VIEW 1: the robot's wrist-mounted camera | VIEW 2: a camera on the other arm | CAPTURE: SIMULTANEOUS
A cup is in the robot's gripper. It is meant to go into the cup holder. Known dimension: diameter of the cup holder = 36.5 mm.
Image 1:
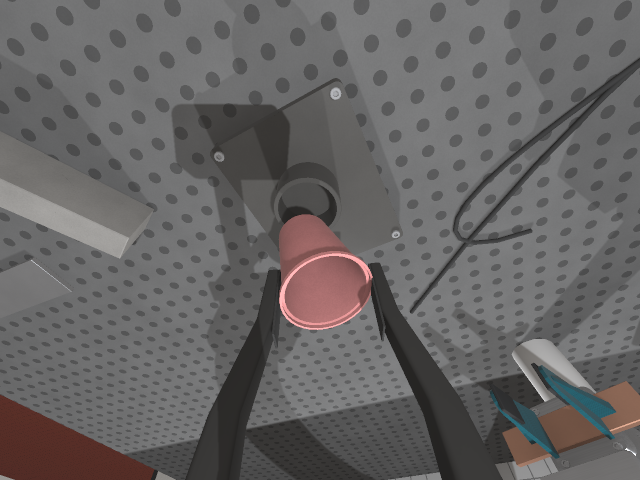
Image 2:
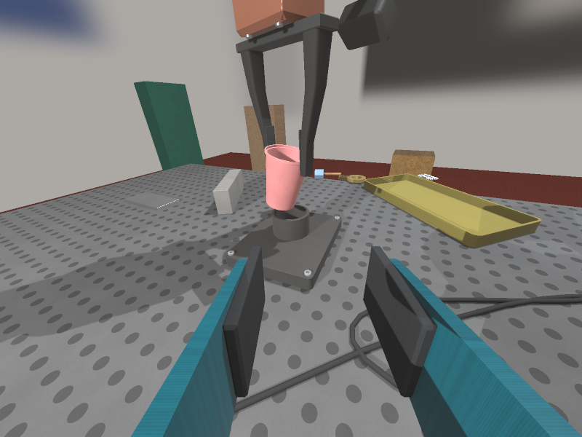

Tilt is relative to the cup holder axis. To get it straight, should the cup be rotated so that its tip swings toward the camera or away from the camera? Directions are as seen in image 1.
Toward the camera
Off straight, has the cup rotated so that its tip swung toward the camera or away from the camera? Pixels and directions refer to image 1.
Away from the camera
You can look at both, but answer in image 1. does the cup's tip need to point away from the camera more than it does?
no
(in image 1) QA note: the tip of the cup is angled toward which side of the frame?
Left
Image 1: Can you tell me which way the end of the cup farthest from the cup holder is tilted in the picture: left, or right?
Right
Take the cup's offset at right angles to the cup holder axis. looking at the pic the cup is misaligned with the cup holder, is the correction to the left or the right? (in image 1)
to the right
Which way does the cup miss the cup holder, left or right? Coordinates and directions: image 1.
left
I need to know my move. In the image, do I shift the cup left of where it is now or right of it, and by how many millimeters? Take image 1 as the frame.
Right of it, 1.4 mm
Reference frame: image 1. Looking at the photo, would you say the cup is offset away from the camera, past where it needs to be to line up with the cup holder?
Yes
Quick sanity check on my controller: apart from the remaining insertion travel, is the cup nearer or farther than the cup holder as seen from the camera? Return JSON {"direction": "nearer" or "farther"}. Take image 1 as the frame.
{"direction": "farther"}
